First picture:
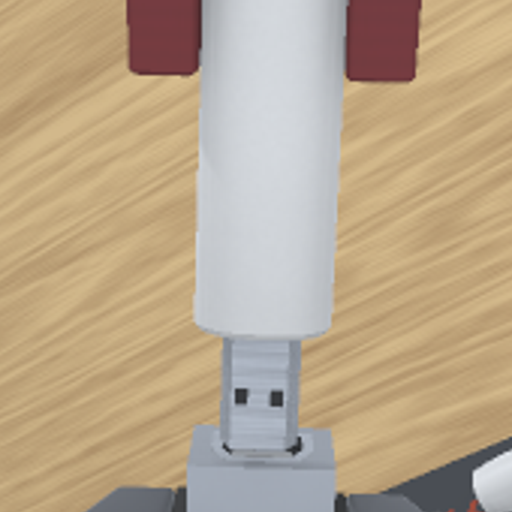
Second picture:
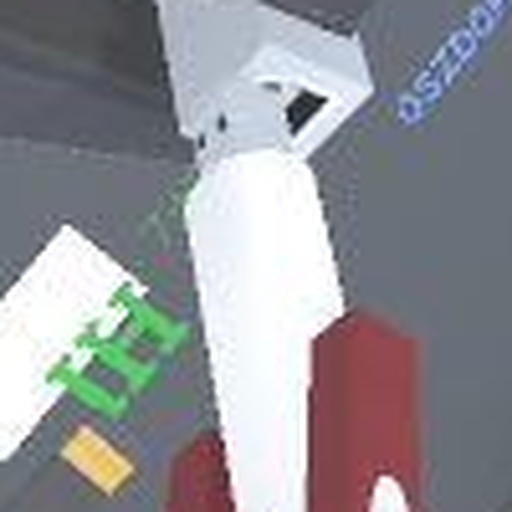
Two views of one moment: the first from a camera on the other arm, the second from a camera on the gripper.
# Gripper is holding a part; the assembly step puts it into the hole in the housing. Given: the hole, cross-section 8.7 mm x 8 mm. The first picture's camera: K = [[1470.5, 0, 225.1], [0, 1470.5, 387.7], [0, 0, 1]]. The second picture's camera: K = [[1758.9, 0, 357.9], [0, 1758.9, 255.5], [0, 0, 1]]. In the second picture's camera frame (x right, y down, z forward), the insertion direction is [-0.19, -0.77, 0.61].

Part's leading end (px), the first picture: (258,441)
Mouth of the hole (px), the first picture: (262,446)
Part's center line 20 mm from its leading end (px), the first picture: (265,249)
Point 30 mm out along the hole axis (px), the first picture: (270,169)
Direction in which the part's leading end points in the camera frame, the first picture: [-0.03, 0.96, 0.26]
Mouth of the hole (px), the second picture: (277,112)
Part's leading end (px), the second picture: (231,106)
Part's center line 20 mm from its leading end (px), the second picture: (260,253)
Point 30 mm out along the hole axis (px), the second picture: (328,331)
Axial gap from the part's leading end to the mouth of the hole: 3 mm
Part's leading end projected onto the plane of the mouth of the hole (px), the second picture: (227,87)
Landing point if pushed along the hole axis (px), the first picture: (257,467)
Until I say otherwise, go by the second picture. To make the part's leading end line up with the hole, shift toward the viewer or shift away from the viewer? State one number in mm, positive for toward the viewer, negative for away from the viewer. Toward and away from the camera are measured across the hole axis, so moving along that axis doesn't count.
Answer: -5
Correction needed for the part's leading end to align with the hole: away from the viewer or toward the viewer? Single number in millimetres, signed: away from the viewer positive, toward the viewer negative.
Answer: +5
